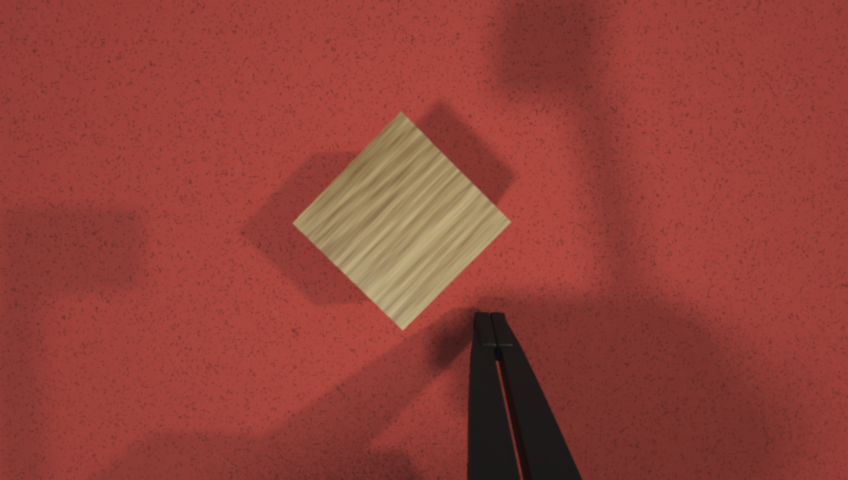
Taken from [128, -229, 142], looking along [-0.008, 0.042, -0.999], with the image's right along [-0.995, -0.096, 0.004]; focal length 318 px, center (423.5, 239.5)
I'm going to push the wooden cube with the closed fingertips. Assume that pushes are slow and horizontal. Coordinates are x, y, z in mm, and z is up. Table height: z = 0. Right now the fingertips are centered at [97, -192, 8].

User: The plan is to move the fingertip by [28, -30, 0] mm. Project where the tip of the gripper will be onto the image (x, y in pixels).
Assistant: [430, 244]

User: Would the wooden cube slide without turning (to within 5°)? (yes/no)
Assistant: yes
